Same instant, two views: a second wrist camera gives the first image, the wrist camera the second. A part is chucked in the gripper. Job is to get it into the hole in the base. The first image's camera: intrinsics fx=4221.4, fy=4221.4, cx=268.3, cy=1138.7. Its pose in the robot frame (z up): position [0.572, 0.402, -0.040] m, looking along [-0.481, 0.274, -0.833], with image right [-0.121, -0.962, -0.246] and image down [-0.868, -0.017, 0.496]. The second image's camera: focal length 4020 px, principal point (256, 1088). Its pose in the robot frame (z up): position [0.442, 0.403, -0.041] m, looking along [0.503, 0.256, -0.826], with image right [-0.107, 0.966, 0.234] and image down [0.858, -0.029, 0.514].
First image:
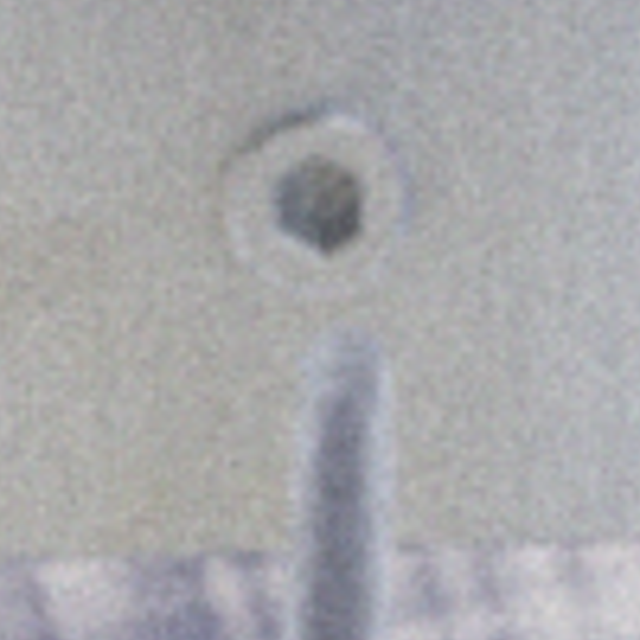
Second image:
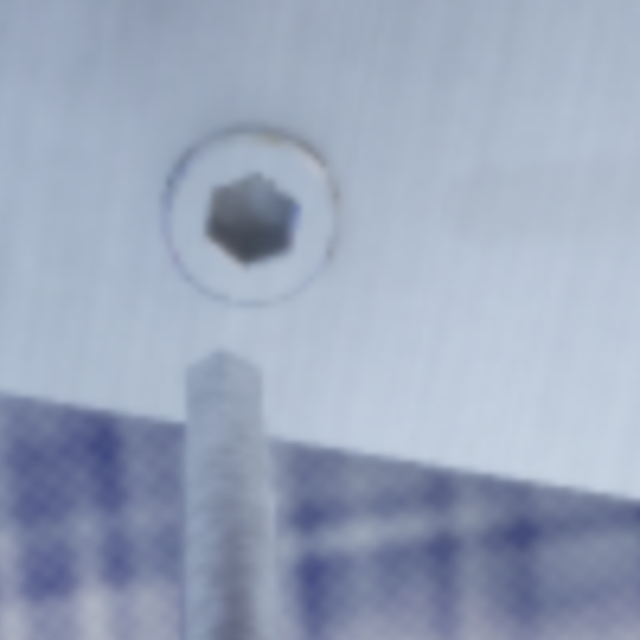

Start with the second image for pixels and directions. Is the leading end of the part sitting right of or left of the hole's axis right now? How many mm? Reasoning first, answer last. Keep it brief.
Tip at (222, 388), hole at (251, 223)
Gap along the axis ≈ 25.0 mm
Pushed straight in, it lands at (217, 228)
Its miss has a component of 34.7 px left
Scale that way ≈ 18.72 px/mm
Offset = 34.7 / 18.72 = 1.9 mm
So: 1.9 mm left
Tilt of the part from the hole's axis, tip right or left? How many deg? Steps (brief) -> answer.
Tip at (222, 388)
30 mm back along its center line: (231, 636)
If it were straight, that would be at (231, 636)
The difference has a component of 0.0 px left
At about 24.07 px/mm, that's 0.0 / 24.07 = 0.0 mm
Its rear end leans asin(0.0 / 30) = 0° that way
So: 0°
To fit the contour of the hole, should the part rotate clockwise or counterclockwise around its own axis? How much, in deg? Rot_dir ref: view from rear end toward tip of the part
10° clockwise
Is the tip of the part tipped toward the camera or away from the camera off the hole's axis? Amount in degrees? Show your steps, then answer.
Tip at (222, 388)
30 mm back along its center line: (231, 636)
If it were straight, that would be at (231, 636)
The difference has a component of 0.0 px toward the camera
At about 22.27 px/mm, that's 0.0 / 22.27 = 0.0 mm
Its rear end leans asin(0.0 / 30) = 0° that way
So: 0°
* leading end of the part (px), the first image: (346, 363)
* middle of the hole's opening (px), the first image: (317, 207)
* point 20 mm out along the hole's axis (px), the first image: (310, 340)
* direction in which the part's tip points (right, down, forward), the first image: [0.03, -0.50, 0.86]
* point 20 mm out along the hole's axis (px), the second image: (258, 348)
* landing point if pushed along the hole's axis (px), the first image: (352, 194)
